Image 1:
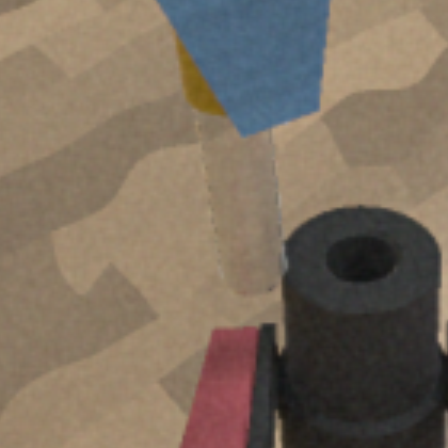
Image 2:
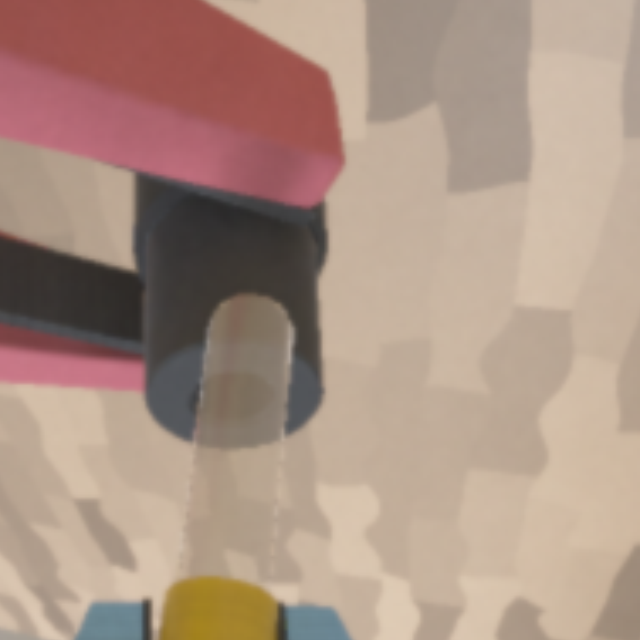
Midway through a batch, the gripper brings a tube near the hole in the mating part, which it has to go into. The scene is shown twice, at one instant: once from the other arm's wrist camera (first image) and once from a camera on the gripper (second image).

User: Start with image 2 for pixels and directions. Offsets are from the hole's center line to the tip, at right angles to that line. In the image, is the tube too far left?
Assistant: No
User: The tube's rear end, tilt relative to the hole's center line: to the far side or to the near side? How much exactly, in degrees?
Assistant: 4 degrees to the near side
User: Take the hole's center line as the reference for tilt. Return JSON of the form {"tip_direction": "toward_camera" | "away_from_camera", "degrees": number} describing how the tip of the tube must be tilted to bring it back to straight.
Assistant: {"tip_direction": "toward_camera", "degrees": 4}
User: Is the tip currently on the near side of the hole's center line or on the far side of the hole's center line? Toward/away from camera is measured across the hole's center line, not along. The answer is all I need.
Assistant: Near side
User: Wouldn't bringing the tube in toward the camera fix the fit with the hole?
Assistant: No
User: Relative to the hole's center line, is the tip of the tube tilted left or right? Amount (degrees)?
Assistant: 6 degrees right
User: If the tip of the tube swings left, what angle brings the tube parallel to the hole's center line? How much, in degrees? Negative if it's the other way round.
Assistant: 6
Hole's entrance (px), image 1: [360, 254]
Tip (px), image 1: [253, 272]
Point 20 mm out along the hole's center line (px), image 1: [359, 124]
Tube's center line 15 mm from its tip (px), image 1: [242, 186]
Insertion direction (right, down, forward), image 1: [0.01, 0.86, 0.51]
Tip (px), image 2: [251, 324]
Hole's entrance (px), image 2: [234, 401]
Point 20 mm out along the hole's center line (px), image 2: [238, 560]
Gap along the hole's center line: 1 mm
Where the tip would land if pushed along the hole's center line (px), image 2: [251, 314]
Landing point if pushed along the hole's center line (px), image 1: [254, 279]
